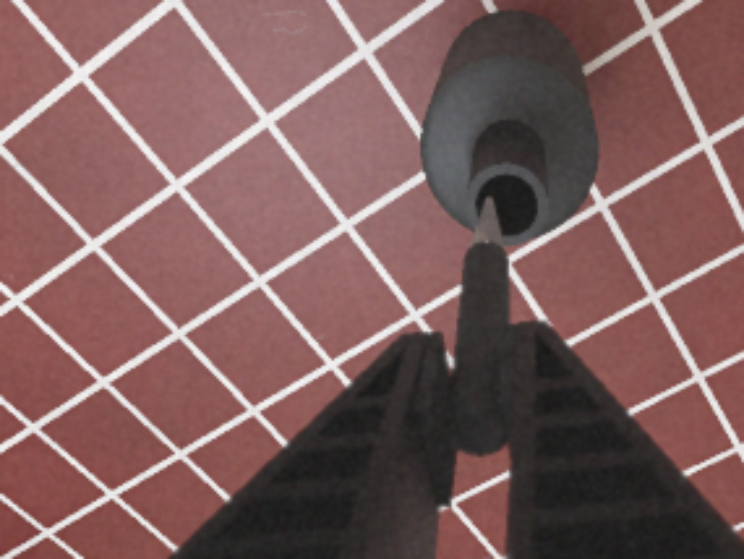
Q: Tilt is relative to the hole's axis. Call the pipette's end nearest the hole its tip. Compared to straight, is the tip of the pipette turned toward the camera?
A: No
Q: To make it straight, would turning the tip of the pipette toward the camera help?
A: Yes
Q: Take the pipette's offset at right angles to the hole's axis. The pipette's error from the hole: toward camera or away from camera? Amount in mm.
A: Toward camera, 5 mm.
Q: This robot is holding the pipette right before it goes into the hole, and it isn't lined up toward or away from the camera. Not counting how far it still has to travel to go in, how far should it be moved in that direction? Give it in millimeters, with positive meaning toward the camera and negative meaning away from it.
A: -5 mm
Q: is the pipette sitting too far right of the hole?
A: no
